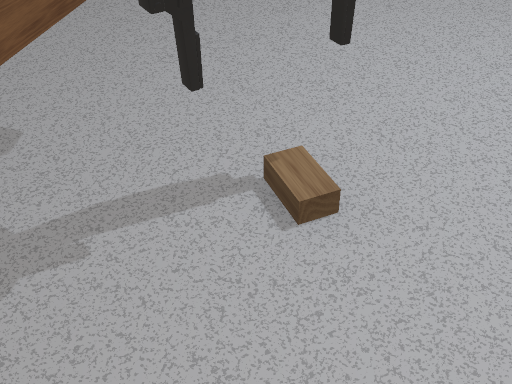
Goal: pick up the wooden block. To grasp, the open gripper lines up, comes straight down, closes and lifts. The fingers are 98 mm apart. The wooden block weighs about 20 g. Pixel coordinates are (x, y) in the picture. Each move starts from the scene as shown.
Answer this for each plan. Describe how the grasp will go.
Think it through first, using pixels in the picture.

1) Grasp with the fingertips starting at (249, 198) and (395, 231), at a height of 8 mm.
Way in: clear.
The fingers overlap it by 12 mm from their tips.
They meet a corner or a slope.
That's too steep for friction to hold.
Answer: It slips out as the fingers close.

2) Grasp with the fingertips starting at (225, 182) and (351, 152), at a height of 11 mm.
Way in: clear.
The fingers overlap it by 9 mm from their tips.
Width at the pads: 30 mm
Once gripped, the pads press on it head-on.
Weight: about 20 g
Center of mass: (300, 183), 19 mm horizontally from the middle of where it's gripped
The pads can hold that.
Answer: It's held firmly, and lifts cleanly.

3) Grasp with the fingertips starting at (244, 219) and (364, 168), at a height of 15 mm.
Way in: clear.
The fingers overlap it by 5 mm from their tips.
Width at the pads: 32 mm
Once gripped, the pads press on it about 10° from head-on.
Weight: about 20 g
Center of mass: (300, 183), 15 mm horizontally from the middle of where it's gripped
The pads can hold that.
Answer: It's held firmly, and lifts cleanly.
